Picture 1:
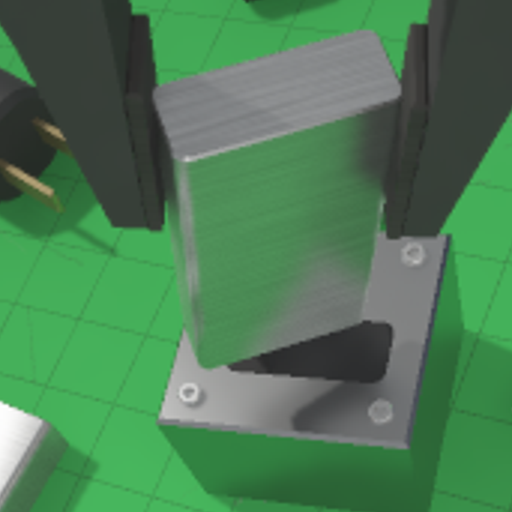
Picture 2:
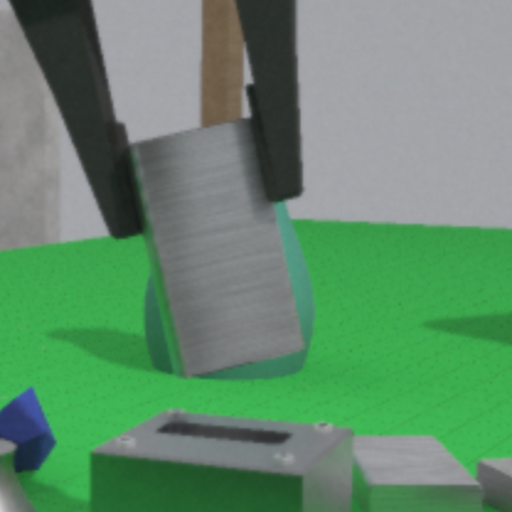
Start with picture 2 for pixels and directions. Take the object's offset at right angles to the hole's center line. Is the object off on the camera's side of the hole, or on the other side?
the other side
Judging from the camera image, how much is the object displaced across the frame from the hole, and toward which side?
3.0 mm toward the right
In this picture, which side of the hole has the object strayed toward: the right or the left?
It has strayed toward the right.
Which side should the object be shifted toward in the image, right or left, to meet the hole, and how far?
Left, 3.0 mm
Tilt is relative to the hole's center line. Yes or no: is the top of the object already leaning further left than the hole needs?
yes
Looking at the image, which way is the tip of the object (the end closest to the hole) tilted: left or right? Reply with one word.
right
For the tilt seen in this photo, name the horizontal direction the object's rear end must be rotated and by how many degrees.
Right, 14°
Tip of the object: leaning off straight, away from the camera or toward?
Toward
